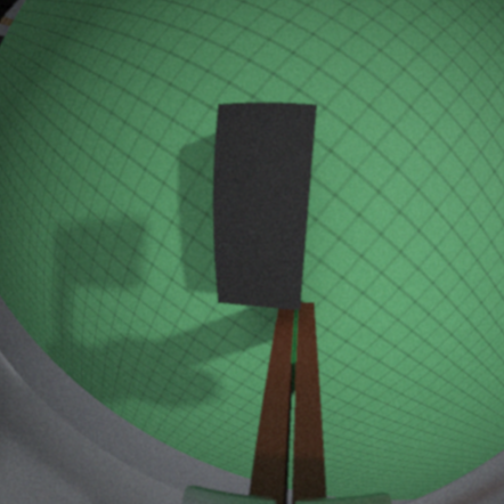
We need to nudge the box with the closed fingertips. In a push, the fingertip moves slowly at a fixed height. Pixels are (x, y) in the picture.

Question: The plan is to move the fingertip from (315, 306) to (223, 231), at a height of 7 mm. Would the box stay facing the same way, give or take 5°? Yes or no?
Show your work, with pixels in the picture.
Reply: In the picture, it goes mostly left.
The center of mass is at (266, 204). Projected to the push's height, it's at (269, 201).
The push's line passes below the center of mass.
Pushing left, below the center of mass, turns it clockwise.
Answer: No
